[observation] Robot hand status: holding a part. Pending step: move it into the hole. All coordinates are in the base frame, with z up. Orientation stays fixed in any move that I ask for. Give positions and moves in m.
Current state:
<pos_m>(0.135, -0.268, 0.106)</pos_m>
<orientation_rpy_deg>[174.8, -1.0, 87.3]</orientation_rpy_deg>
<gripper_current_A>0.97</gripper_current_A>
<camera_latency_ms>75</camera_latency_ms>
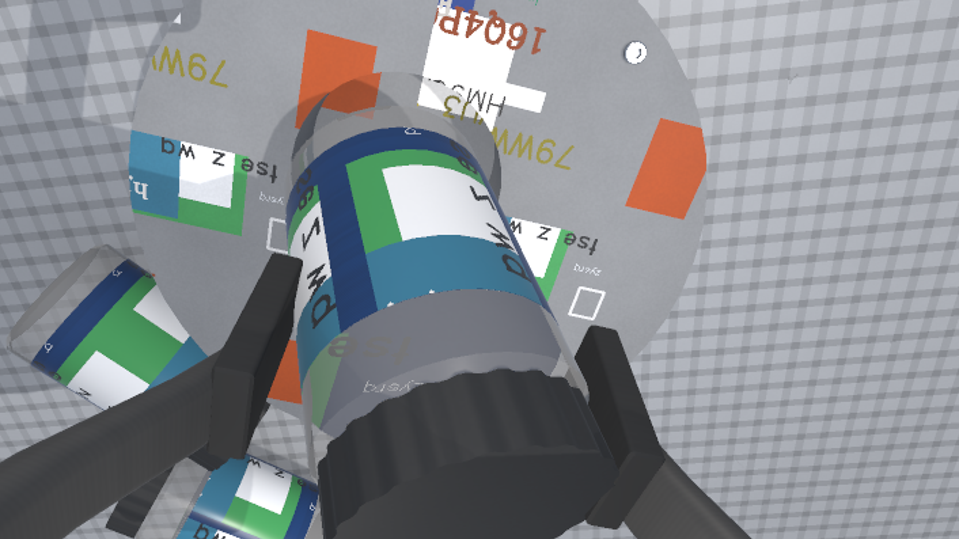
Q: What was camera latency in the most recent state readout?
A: 75 ms
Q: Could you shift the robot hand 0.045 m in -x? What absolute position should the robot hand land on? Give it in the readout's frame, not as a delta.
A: (0.090, -0.268, 0.106)
